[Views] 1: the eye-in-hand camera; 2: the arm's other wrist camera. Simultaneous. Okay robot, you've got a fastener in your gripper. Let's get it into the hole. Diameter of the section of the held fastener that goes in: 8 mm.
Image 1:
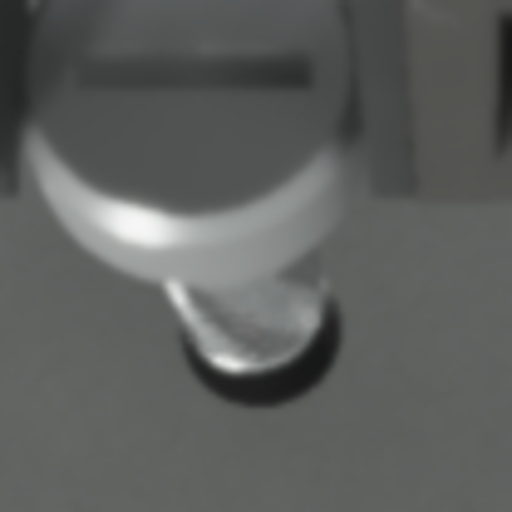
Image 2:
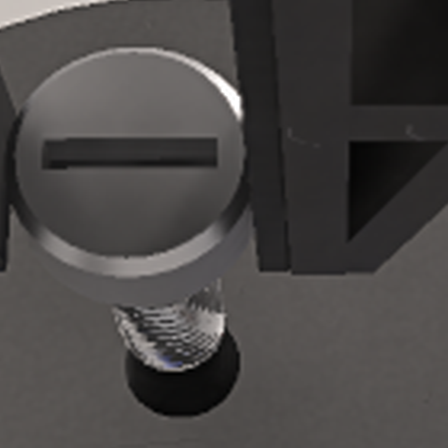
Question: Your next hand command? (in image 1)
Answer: Swing the fastener's back end 3° towards the camera, pivoting on its leading end. Shift the fastener 0.6 mm away from the camera. Then push it straight in.
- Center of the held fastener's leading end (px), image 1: [251, 303]
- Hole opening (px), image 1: [261, 329]
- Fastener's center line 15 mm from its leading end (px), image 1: [221, 188]
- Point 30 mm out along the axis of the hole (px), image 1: [206, 113]
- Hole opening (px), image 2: [182, 364]
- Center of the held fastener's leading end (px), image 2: [174, 324]
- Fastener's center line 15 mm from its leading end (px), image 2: [152, 240]
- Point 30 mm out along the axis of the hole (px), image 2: [131, 173]
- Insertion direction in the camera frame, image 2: [0.01, 0.32, 0.95]
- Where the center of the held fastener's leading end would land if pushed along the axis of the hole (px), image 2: [182, 357]
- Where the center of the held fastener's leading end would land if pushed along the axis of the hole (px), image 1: [261, 339]
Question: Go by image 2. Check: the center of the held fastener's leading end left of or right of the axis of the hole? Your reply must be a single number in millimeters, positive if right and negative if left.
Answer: +0.2
